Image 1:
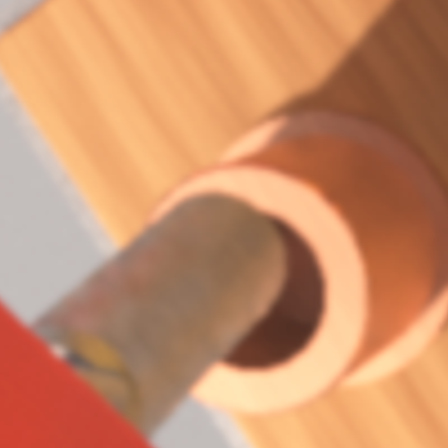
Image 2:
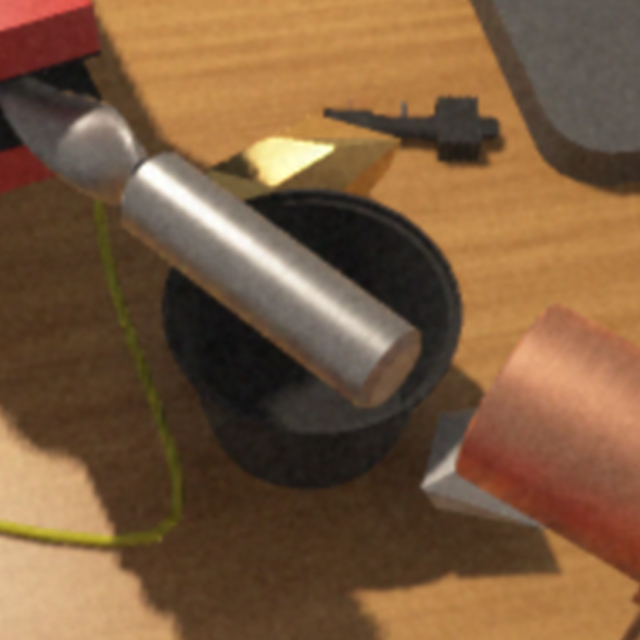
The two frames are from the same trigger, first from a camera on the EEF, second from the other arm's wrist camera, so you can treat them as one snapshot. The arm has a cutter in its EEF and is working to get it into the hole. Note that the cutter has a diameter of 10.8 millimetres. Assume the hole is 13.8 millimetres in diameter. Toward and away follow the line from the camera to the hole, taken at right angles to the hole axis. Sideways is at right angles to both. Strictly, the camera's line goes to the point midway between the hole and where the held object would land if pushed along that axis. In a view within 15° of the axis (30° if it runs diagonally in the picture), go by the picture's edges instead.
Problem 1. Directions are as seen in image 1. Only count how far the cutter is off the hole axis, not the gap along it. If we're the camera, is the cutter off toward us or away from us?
toward us
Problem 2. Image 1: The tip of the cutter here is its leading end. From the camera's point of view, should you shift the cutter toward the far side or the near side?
The far side
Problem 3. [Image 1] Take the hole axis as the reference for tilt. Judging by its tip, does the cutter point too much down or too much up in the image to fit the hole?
up
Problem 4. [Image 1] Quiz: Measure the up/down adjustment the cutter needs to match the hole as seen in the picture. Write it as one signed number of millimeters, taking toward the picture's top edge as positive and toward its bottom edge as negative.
-3 mm
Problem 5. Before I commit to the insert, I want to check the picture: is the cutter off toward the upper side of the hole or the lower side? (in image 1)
It's off toward the upper side in the picture.
